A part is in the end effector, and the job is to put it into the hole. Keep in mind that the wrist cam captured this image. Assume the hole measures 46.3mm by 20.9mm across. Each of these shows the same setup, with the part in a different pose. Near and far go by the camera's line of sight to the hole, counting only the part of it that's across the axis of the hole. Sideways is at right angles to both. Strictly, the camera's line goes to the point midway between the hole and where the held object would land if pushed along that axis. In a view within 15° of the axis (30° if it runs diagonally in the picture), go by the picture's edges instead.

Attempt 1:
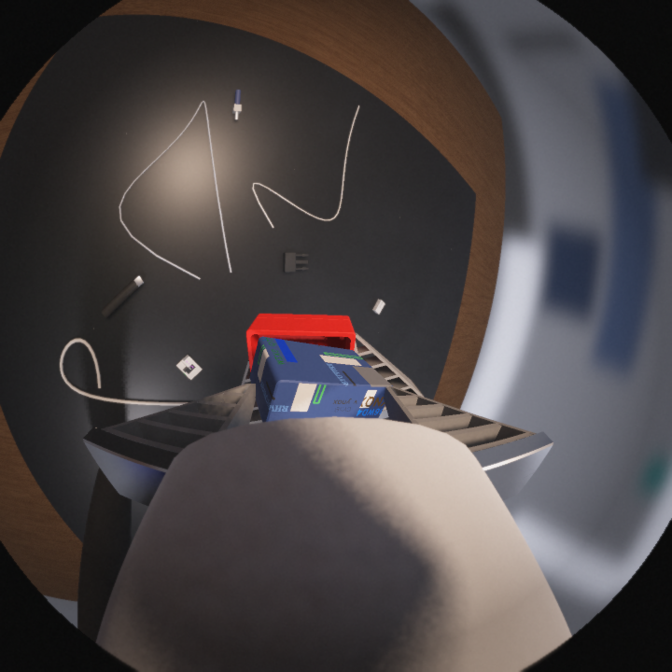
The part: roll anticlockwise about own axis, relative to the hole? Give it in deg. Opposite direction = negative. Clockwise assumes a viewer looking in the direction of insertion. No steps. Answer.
-17
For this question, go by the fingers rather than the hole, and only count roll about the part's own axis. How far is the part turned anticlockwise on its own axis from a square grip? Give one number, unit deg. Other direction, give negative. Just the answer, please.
-18
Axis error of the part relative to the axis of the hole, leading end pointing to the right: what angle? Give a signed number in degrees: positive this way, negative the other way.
-22
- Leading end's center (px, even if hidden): (304, 364)
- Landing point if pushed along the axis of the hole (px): (305, 354)
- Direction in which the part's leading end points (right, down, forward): [-0.41, -0.38, 0.83]

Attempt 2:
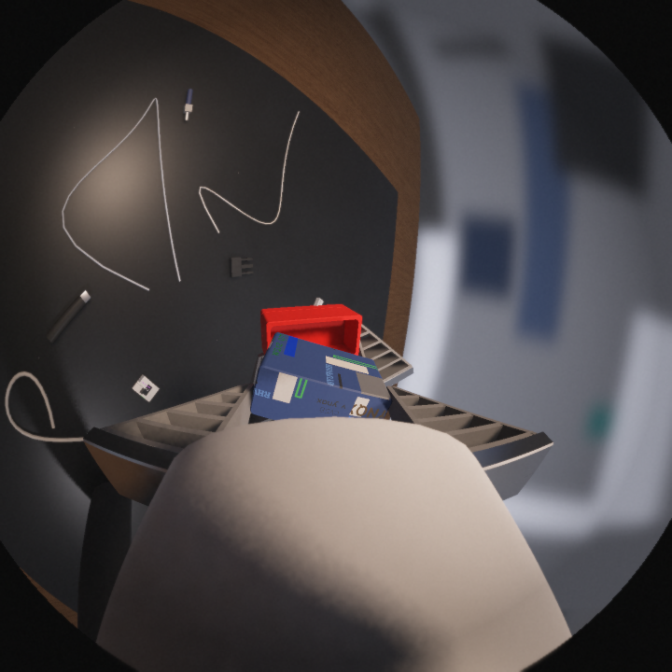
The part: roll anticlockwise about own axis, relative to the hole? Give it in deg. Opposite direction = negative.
-16
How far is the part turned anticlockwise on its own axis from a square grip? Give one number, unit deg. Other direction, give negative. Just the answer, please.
-16
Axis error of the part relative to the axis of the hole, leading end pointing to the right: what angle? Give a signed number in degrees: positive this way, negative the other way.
15
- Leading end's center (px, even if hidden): (319, 366)
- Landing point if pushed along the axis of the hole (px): (307, 349)
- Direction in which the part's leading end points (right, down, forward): [-0.05, -0.33, 0.94]

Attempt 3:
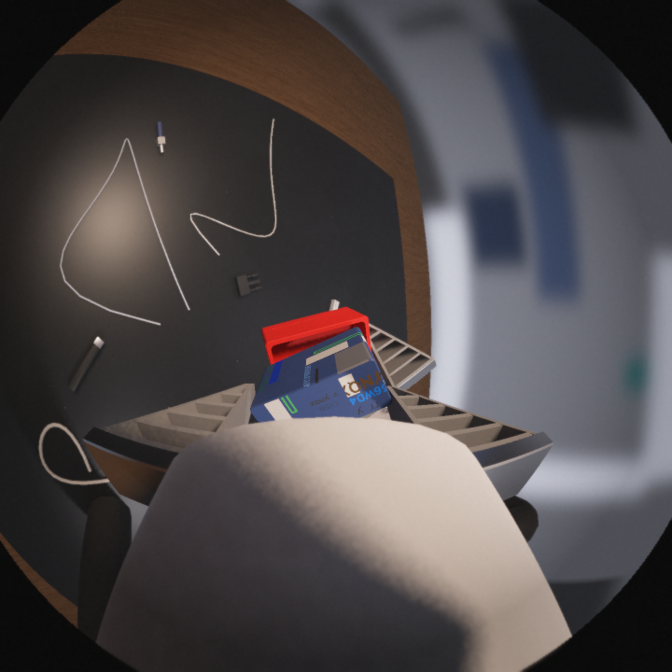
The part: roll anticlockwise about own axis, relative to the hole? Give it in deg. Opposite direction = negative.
16
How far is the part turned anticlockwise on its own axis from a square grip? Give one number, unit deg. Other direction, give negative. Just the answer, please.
27
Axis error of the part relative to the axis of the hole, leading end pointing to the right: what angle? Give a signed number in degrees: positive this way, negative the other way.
17
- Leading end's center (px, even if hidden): (319, 366)
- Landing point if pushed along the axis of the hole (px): (314, 359)
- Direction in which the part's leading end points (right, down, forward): [-0.05, -0.33, 0.94]

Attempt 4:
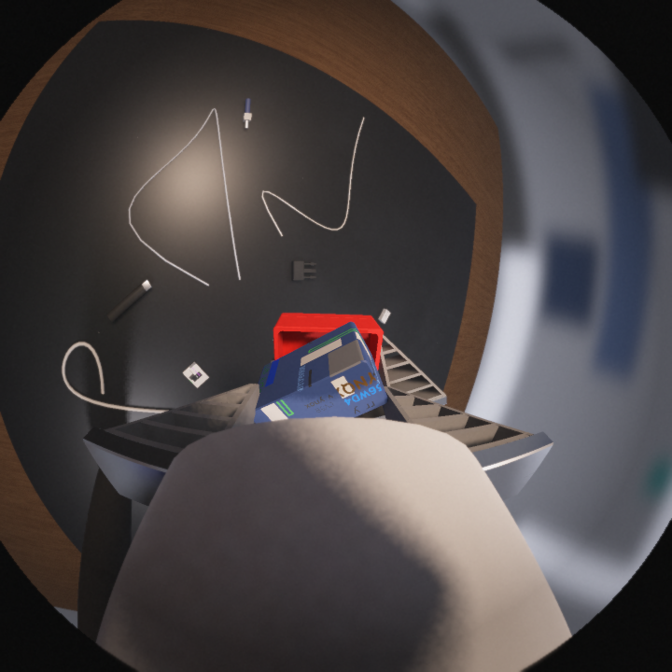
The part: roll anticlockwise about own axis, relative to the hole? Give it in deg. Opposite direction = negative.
32
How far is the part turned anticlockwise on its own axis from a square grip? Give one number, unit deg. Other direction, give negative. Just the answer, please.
32
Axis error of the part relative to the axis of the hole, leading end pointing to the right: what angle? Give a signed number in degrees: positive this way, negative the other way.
0
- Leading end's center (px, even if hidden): (316, 362)
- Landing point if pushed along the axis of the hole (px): (316, 355)
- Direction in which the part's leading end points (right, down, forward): [-0.04, -0.41, 0.91]

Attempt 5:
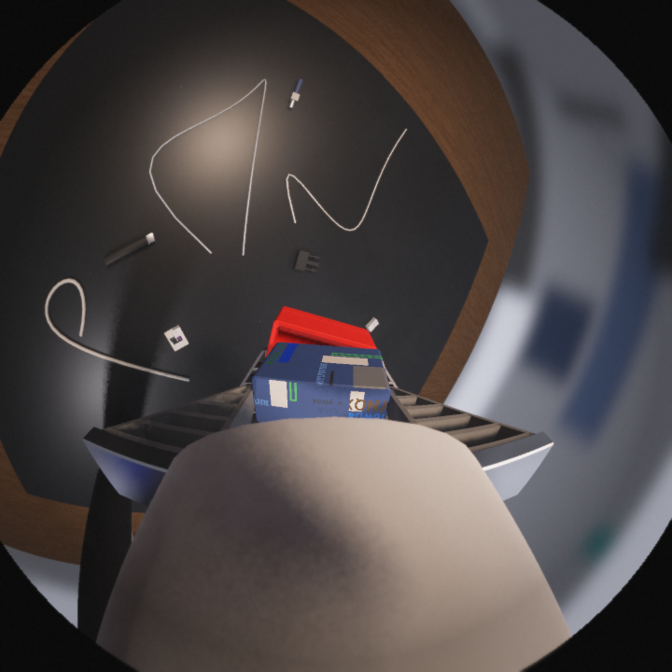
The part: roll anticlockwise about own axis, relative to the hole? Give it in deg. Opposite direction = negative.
15
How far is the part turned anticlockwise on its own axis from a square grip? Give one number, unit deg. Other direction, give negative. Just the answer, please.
0
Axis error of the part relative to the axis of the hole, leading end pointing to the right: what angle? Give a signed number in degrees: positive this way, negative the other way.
6
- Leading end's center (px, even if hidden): (326, 366)
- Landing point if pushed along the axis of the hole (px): (326, 357)
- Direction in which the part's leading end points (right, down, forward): [0.08, -0.33, 0.94]

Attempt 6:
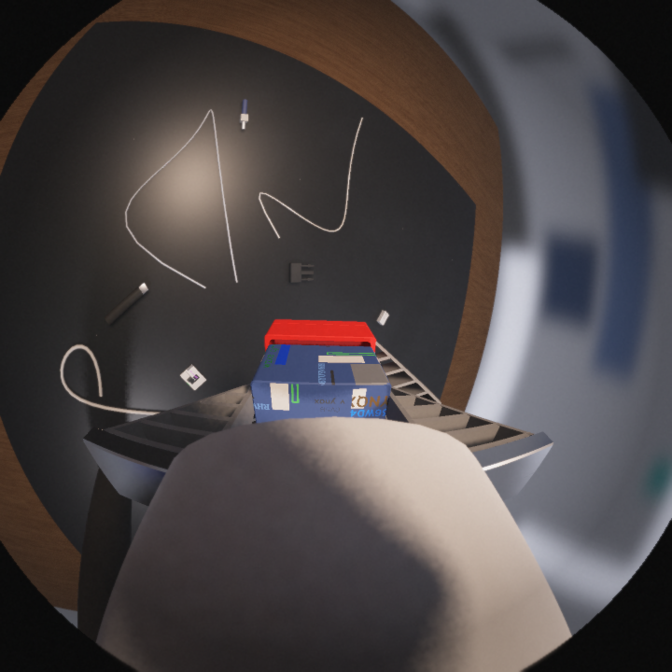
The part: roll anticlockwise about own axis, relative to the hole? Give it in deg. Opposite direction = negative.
0
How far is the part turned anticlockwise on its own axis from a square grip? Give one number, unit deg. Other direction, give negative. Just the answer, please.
0
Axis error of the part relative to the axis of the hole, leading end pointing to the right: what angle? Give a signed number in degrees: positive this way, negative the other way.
0
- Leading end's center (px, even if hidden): (319, 366)
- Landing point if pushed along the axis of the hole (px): (319, 361)
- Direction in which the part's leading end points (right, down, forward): [-0.05, -0.33, 0.94]

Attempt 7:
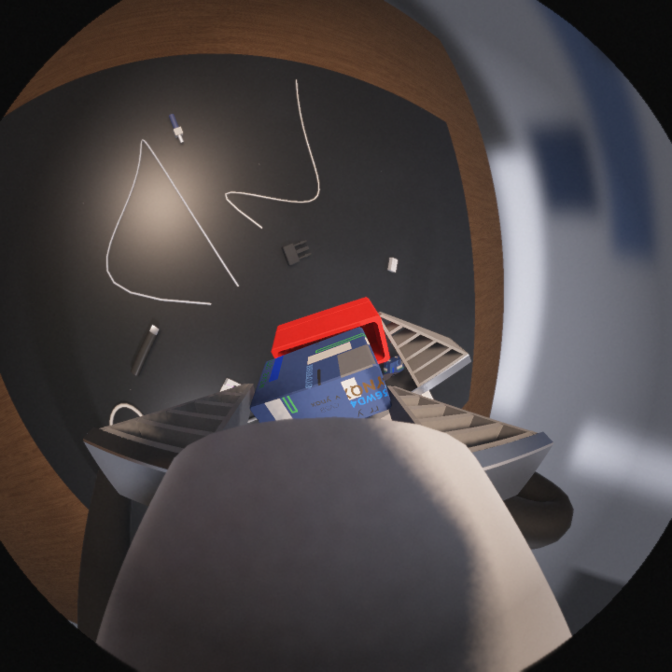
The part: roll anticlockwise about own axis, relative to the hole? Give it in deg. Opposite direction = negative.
3
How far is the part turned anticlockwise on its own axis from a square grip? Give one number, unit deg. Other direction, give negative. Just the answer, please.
24
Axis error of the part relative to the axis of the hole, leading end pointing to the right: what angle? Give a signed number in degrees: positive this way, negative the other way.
1
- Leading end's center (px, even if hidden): (319, 363)
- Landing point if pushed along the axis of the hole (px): (319, 359)
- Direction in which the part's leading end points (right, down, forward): [-0.05, -0.38, 0.92]

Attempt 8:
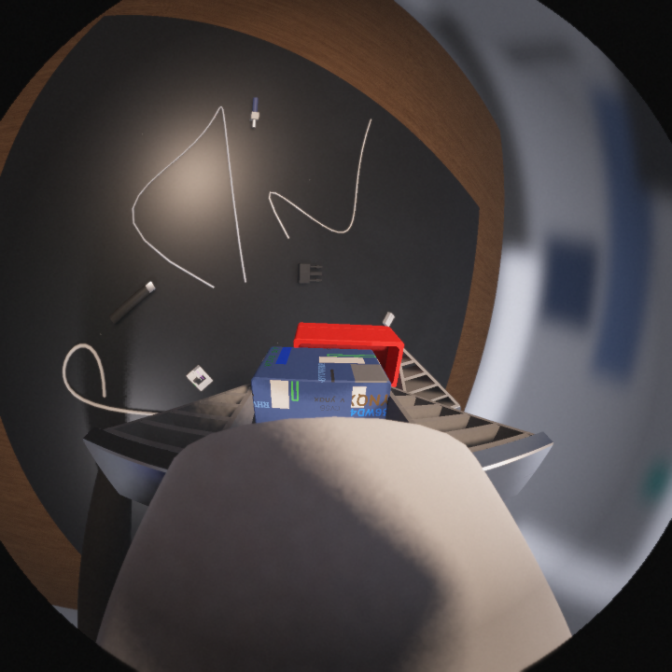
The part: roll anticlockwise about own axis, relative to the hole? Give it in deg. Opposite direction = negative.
1
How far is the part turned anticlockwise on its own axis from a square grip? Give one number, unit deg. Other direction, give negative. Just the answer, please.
0
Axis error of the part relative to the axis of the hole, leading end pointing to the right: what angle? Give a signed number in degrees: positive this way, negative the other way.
0
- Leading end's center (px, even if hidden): (320, 369)
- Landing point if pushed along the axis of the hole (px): (320, 366)
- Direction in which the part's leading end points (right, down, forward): [-0.03, -0.26, 0.96]
